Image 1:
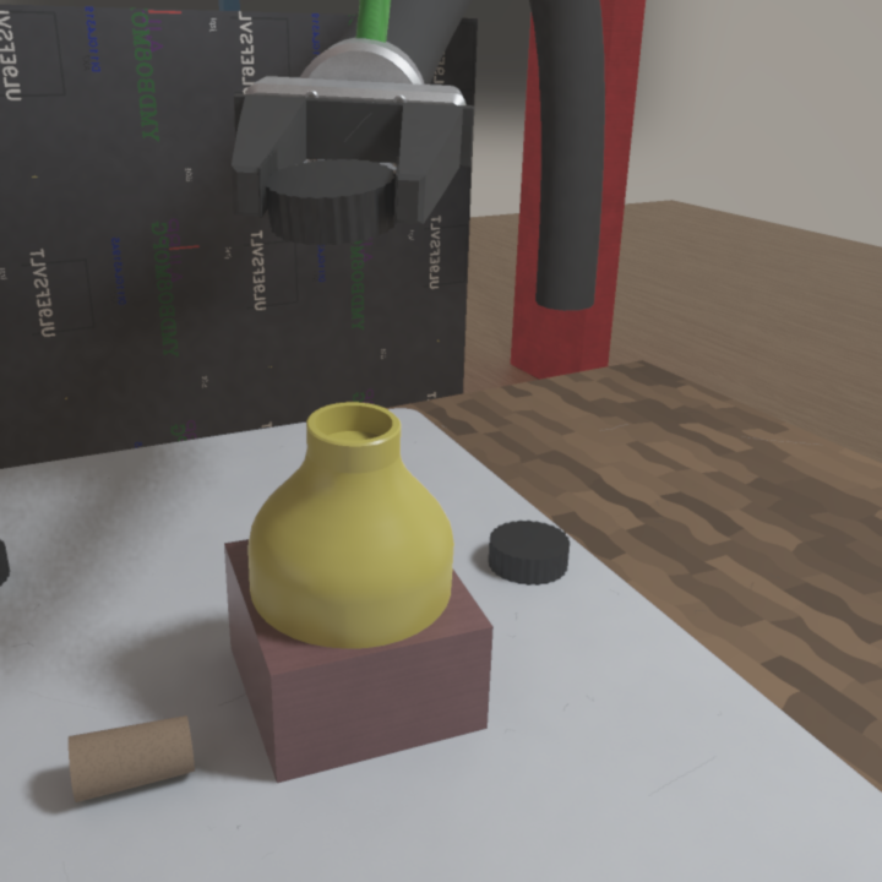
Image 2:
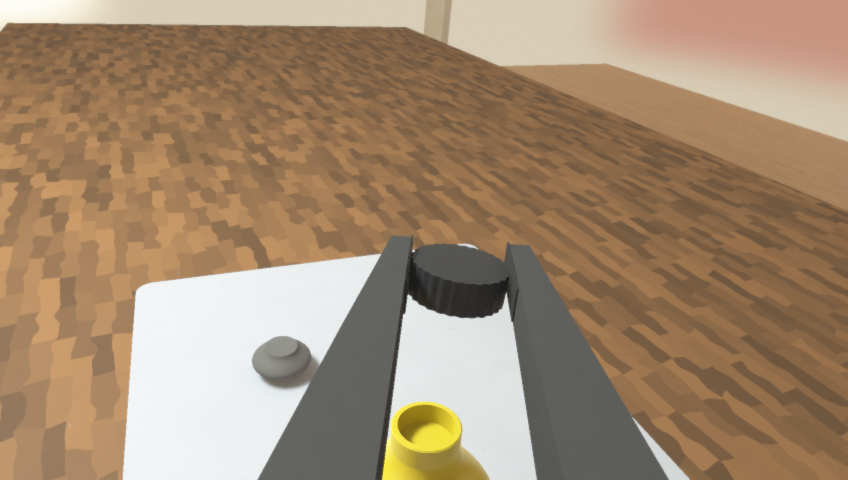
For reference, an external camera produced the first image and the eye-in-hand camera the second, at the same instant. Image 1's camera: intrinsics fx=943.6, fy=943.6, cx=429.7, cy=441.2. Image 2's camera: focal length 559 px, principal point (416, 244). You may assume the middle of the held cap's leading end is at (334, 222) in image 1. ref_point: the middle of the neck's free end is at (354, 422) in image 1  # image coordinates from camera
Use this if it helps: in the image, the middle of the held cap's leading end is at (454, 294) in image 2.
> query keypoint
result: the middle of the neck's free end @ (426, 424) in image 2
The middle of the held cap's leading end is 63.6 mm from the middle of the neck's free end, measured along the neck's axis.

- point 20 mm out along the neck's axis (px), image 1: (354, 364)
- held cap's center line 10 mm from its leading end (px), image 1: (331, 187)
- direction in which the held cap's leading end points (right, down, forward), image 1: [0.03, 0.84, 0.53]
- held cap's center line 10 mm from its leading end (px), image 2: (459, 269)
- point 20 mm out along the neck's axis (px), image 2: (429, 386)
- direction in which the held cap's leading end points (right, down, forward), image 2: [-0.14, 0.92, 0.35]
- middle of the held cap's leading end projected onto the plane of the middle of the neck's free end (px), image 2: (442, 425)
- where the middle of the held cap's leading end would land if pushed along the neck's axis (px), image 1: (333, 421)
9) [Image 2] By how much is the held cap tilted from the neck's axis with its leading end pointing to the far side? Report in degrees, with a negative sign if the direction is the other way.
-5
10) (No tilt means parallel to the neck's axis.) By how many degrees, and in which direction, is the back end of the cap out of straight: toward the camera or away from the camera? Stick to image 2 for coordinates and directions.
5°, away from the camera
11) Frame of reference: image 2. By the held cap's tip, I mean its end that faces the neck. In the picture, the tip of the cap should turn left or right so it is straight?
right
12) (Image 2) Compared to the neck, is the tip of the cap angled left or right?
Left.
